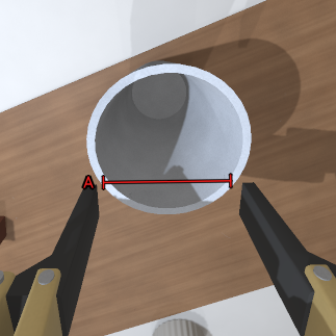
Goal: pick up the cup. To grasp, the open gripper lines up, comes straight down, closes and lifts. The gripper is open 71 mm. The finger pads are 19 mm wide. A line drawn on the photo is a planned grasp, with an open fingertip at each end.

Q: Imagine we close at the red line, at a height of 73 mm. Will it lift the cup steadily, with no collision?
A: No
